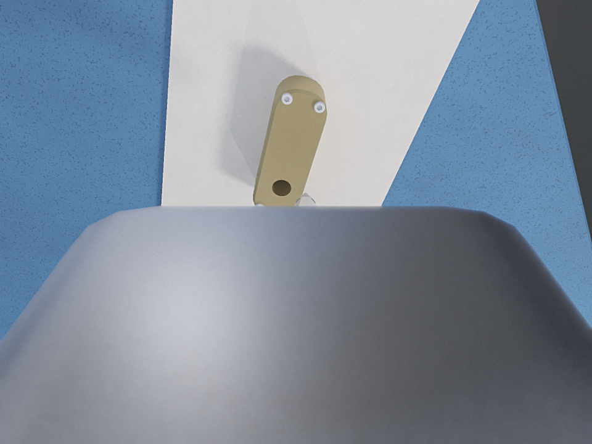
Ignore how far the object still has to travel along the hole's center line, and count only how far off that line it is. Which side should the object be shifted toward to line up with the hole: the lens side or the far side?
the far side
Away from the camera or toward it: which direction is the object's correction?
Away from the camera.
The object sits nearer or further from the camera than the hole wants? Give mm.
Nearer, 17.3 mm.
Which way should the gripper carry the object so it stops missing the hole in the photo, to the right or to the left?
It should carry it to the left.
